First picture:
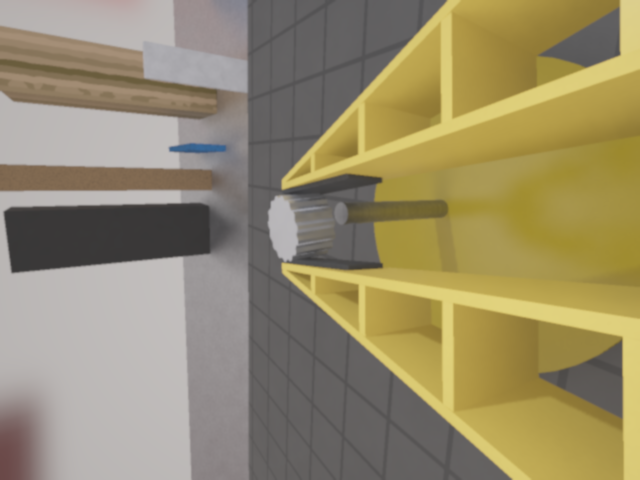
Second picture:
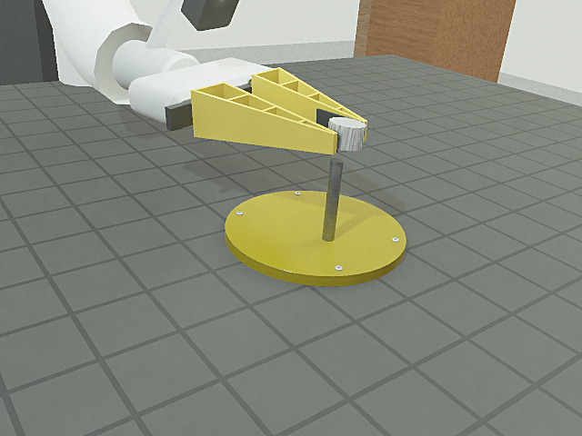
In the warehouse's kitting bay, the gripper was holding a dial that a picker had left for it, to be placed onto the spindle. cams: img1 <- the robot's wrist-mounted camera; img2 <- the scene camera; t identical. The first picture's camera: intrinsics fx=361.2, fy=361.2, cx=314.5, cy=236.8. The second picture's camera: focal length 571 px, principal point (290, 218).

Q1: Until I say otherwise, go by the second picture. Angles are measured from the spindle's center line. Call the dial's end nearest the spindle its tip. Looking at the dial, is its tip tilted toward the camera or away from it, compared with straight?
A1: toward
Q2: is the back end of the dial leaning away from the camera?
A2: yes
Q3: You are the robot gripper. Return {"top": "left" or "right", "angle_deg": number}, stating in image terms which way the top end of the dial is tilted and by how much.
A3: {"top": "right", "angle_deg": 3.7}
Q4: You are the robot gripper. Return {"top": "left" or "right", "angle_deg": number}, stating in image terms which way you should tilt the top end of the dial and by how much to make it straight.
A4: {"top": "left", "angle_deg": 3.7}
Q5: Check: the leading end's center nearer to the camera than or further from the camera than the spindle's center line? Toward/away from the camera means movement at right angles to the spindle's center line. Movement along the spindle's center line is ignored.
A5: Further
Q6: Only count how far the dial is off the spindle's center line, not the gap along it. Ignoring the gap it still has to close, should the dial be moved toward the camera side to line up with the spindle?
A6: Yes
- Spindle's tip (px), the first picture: (341, 213)
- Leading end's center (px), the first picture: (317, 223)
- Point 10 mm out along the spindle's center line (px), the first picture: (319, 214)
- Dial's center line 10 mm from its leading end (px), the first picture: (294, 227)
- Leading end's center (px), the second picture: (343, 144)
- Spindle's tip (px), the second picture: (336, 160)
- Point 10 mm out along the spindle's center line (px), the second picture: (338, 145)
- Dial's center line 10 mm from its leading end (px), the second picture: (346, 130)
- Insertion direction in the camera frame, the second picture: [-0.07, 0.89, 0.45]
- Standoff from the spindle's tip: 10 mm
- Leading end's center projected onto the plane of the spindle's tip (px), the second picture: (341, 159)
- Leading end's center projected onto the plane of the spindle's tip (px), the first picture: (339, 222)
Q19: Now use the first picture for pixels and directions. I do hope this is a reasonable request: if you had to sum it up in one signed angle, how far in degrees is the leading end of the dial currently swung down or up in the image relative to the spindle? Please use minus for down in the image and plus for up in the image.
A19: +4.2°
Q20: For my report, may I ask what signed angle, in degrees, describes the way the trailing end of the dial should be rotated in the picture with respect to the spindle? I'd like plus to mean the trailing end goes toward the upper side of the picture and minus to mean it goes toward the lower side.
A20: +4.2°
